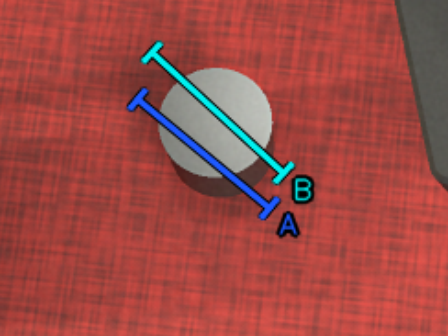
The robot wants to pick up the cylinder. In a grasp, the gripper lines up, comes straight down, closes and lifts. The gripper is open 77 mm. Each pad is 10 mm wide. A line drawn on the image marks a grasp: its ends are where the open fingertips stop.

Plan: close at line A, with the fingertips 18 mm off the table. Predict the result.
It's held firmly, and lifts cleanly.
